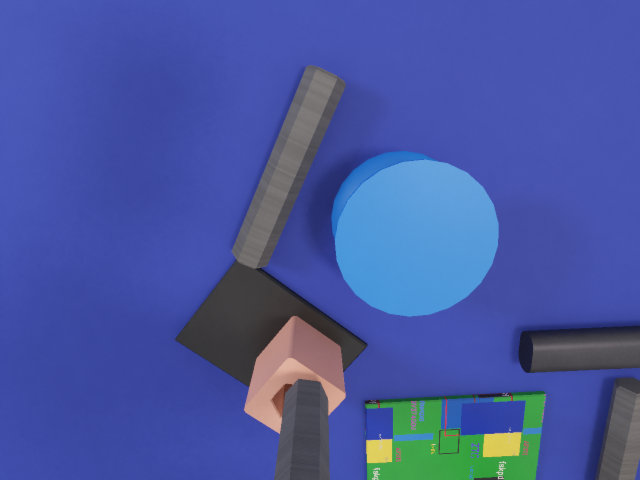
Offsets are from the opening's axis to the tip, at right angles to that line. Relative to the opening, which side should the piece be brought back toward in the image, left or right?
Left

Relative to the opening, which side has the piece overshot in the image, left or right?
Right

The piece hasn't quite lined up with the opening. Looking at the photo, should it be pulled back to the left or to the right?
It should be pulled back to the left.

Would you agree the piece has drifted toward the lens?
Yes

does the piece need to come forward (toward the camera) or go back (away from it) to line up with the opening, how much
back, 6.8 mm

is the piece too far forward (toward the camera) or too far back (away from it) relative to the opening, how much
too far forward, 6.8 mm
